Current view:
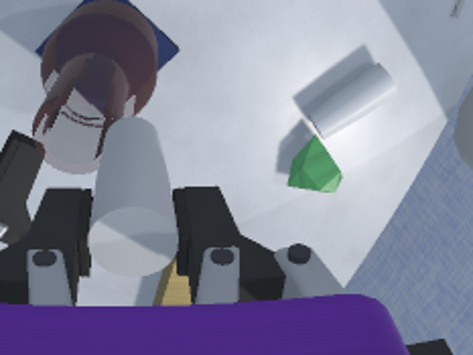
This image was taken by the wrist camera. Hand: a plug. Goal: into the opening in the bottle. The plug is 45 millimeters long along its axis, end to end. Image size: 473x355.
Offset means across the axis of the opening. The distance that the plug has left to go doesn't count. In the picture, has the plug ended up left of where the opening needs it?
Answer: No
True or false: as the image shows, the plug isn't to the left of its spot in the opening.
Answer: True
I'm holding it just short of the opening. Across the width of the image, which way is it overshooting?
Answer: To the right.
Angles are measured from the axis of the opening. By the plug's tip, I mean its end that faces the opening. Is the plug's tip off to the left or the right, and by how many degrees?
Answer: The left, 4°
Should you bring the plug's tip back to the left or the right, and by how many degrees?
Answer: The right, 4°
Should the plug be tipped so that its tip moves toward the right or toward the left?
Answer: Its tip should move toward the right.
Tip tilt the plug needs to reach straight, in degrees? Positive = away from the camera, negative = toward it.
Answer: +5°
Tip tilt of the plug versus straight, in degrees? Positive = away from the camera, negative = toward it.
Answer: -5°
